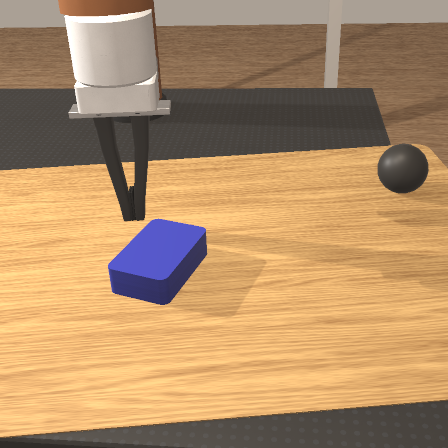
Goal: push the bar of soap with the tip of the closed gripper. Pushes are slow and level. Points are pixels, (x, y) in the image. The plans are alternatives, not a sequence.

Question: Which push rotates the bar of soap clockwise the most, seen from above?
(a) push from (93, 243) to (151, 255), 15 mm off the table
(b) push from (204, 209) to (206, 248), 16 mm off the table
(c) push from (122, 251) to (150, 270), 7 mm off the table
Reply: (b)

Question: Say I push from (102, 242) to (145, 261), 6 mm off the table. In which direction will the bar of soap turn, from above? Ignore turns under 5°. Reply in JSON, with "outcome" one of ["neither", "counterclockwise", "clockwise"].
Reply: {"outcome": "neither"}

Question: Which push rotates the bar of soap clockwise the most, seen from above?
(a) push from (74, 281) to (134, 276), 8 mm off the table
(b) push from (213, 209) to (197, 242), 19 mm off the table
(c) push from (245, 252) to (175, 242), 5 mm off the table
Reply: (b)

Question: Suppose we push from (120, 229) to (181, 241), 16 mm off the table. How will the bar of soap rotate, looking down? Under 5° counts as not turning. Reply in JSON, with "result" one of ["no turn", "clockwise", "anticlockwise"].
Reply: {"result": "clockwise"}

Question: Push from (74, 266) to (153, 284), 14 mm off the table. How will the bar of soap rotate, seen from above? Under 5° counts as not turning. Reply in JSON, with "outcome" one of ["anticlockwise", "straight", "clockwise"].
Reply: {"outcome": "anticlockwise"}

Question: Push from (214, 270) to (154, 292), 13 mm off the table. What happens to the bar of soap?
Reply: It slides, and turns clockwise by about 20° (seen from above).

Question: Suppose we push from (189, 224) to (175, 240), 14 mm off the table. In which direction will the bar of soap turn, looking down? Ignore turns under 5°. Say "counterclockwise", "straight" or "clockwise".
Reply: straight

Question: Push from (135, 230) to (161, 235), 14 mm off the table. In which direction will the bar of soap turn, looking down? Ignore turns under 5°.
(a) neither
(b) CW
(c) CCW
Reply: b
